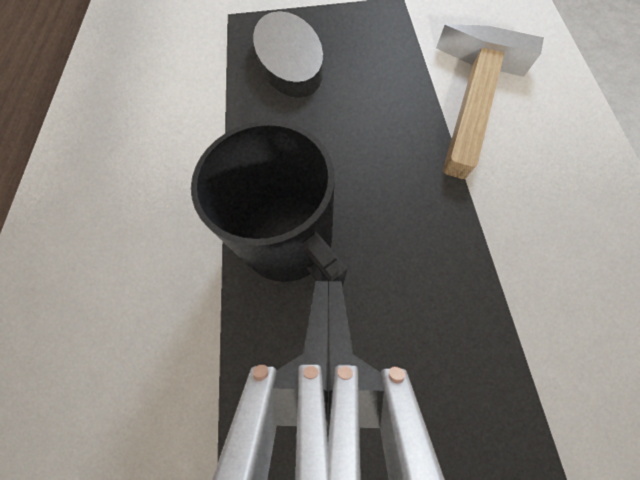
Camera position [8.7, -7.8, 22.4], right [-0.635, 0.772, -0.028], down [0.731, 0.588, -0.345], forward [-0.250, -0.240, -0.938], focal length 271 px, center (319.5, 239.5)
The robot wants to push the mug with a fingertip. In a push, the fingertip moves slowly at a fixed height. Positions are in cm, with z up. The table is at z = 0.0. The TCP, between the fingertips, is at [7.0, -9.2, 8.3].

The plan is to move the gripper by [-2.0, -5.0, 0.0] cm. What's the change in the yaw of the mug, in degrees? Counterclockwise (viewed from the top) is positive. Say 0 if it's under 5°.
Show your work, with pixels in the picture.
The push goes from [328, 294] to [282, 212].
In the picture, it goes mostly up.
The center of mass is at [283, 223]. Projected to the push's height, it's at [272, 194].
The push's line passes through the center of mass.
Pushing up, through the center of mass, slides it with almost no turn.
Answer: 0

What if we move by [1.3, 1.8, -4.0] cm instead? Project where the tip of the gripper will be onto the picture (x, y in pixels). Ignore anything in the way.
[336, 338]

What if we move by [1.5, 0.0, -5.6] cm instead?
[315, 323]

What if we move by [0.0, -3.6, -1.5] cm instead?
[282, 260]

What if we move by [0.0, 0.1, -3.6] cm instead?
[329, 304]

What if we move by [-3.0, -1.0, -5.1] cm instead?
[342, 264]

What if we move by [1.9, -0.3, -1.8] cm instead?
[302, 322]
